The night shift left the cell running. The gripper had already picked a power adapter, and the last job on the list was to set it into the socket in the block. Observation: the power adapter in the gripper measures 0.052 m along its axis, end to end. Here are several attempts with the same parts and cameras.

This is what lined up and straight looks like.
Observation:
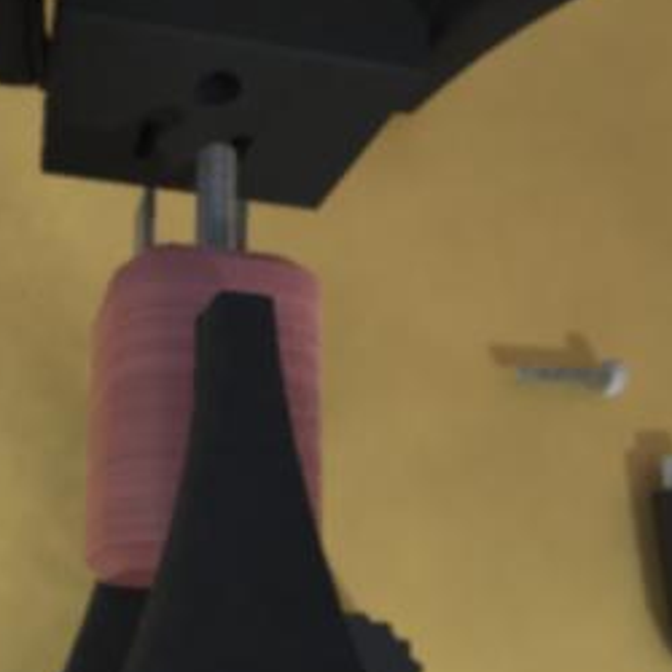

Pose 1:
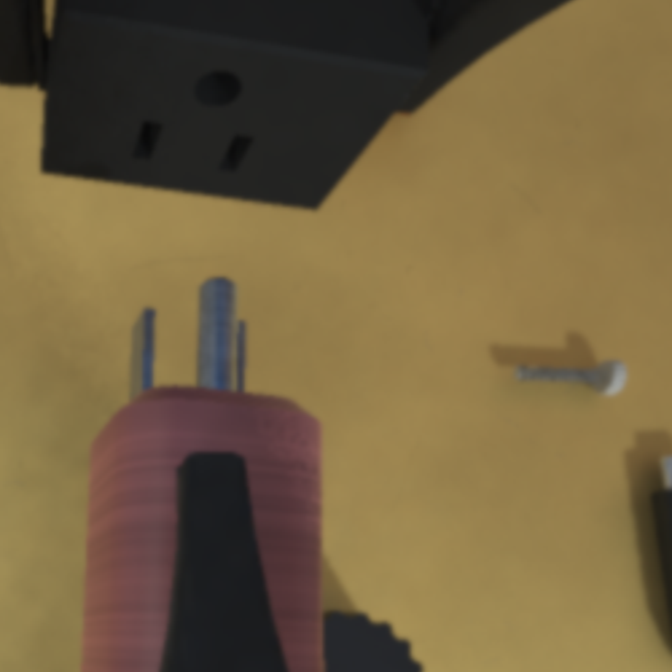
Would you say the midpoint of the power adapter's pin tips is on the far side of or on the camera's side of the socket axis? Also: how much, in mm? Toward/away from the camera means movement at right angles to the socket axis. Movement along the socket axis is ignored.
far side, 2.5 mm
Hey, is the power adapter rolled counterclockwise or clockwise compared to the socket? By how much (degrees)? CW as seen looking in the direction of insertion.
clockwise, 3°
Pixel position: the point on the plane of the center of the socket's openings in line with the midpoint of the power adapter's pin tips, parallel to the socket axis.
(204, 135)

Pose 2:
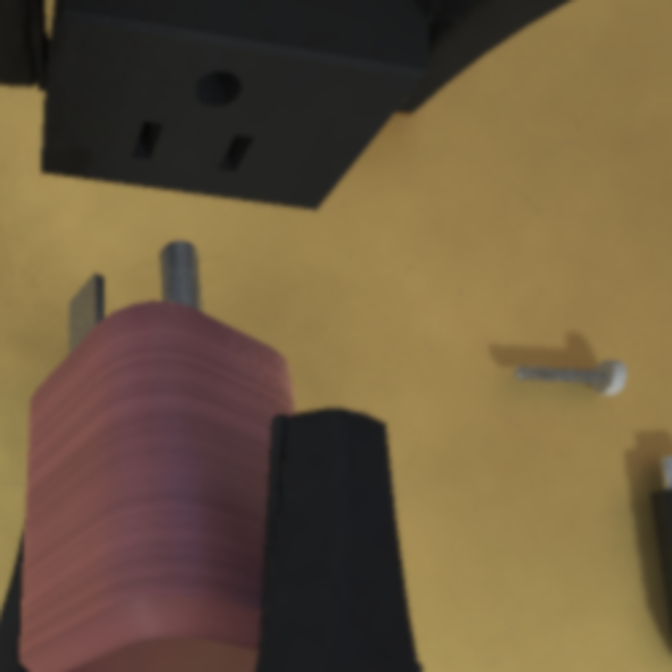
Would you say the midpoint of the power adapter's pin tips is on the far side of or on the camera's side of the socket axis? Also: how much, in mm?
far side, 0.5 mm
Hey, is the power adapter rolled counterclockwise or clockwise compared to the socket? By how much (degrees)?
clockwise, 24°
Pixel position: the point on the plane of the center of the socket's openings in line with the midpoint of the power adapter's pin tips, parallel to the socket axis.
(153, 126)

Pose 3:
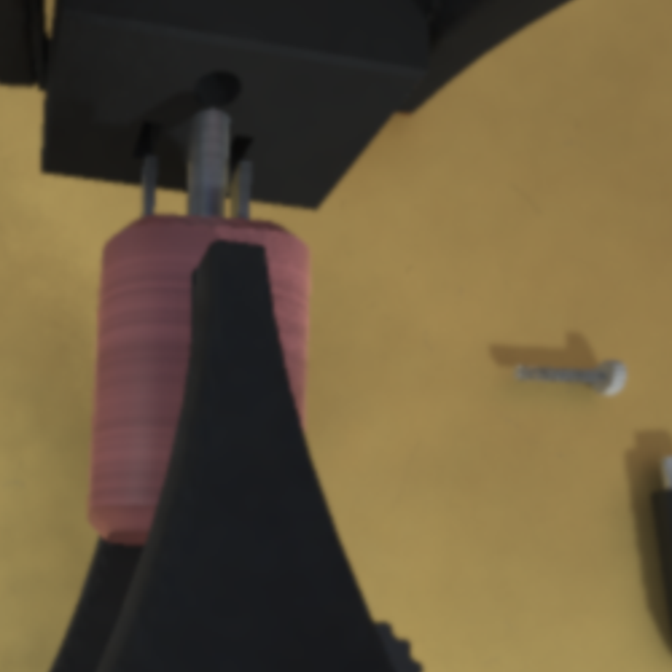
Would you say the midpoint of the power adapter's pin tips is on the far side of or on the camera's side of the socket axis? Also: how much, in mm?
far side, 0.3 mm
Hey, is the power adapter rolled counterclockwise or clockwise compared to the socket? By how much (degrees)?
counterclockwise, 7°
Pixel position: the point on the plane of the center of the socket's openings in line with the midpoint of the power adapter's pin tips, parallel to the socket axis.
(202, 124)

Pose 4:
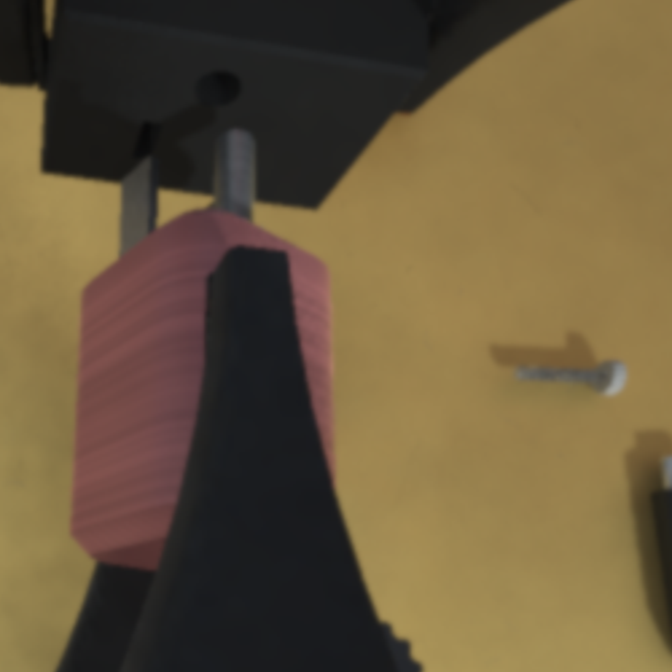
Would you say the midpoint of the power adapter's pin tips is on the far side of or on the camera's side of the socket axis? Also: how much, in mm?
far side, 0.4 mm
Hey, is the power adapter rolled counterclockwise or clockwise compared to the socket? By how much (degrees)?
clockwise, 24°
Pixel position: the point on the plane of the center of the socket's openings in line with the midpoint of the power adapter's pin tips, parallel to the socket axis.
(203, 124)

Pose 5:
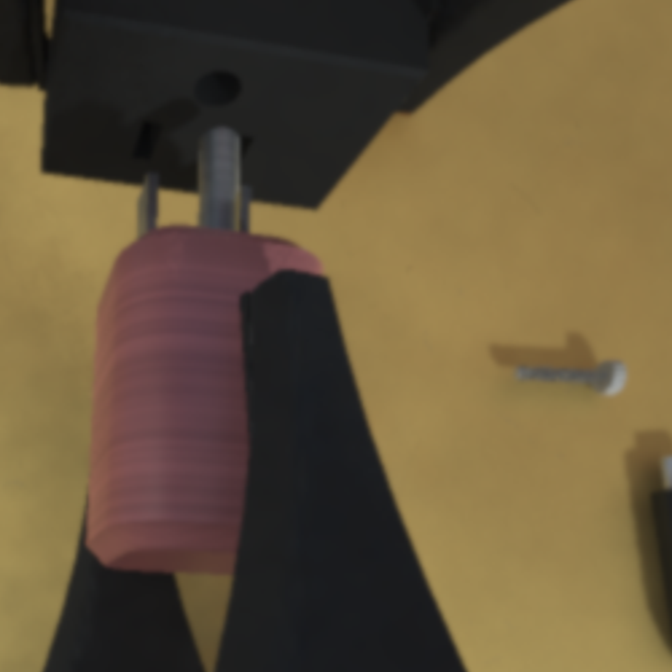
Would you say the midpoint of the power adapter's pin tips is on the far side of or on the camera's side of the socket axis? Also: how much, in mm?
far side, 0.1 mm
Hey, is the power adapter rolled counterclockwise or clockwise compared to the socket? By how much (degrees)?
0°
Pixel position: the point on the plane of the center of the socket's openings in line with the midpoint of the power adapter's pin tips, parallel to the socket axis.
(205, 122)

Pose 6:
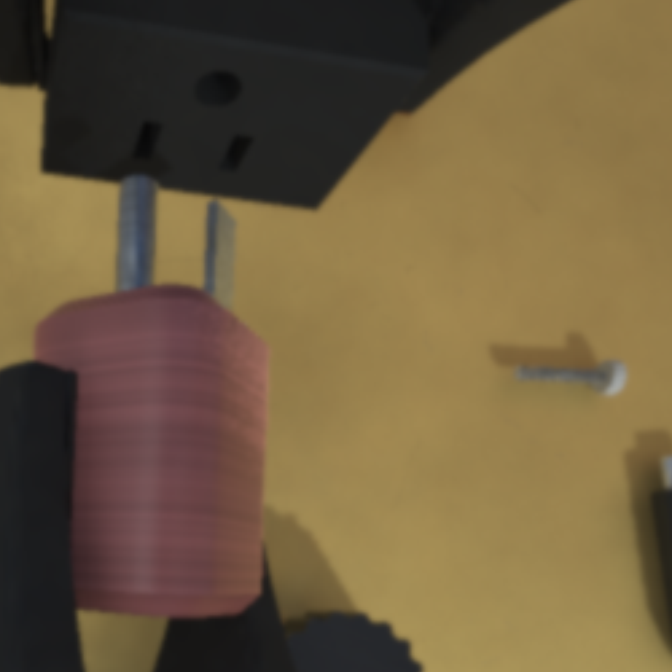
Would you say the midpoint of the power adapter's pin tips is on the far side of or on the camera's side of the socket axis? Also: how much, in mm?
camera's side, 1.4 mm
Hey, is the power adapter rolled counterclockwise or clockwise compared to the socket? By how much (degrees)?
counterclockwise, 41°
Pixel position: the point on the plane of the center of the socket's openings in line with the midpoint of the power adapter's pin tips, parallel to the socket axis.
(162, 116)

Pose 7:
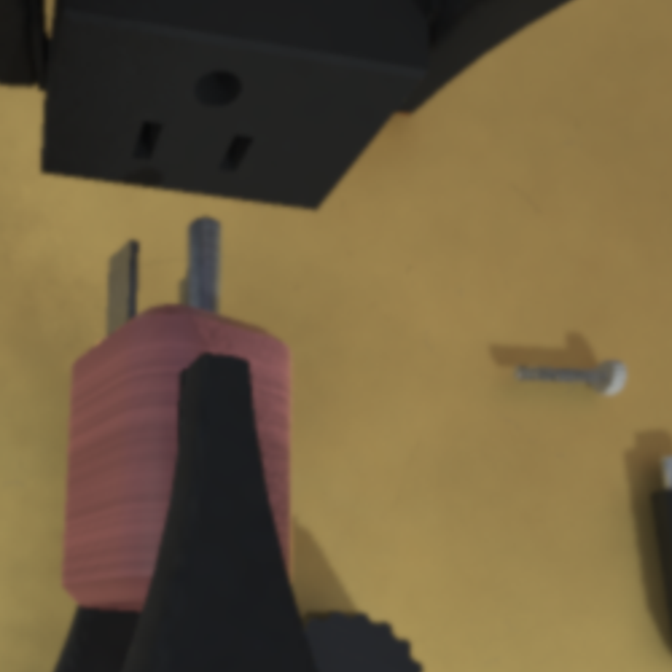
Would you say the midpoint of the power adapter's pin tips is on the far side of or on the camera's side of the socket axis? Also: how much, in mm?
far side, 10.2 mm
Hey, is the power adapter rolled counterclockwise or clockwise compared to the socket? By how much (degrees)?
clockwise, 19°
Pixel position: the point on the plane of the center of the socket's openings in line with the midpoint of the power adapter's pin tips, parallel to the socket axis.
(181, 172)
